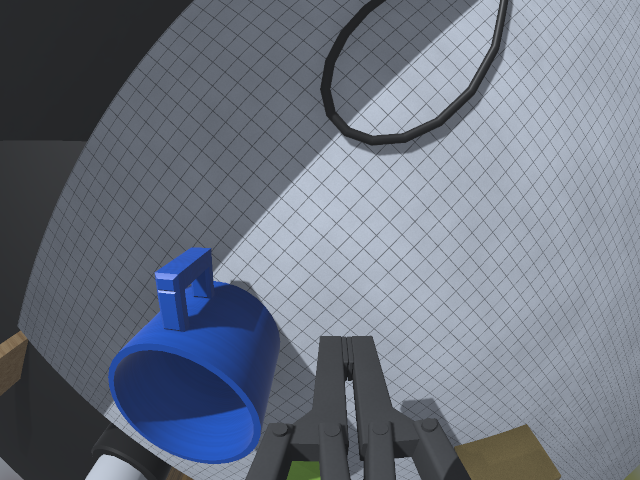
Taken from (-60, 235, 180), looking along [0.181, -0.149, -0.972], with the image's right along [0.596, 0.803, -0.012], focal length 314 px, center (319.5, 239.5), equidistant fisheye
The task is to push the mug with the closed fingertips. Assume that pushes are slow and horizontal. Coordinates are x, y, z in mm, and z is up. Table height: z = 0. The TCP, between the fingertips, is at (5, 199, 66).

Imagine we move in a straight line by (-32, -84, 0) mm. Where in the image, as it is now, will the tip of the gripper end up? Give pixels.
(169, 376)

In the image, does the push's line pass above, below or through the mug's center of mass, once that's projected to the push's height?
Above it

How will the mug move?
It slides, and turns counterclockwise by about 20° (seen from above).

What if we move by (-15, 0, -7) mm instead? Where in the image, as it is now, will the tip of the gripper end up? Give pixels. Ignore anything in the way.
(325, 314)

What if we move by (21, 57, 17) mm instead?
(496, 324)

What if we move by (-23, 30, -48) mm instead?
(360, 237)

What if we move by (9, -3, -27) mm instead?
(348, 332)

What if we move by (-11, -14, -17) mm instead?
(305, 325)

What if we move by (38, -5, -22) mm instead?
(375, 374)

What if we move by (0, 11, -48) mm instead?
(356, 289)

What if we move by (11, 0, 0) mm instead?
(360, 362)
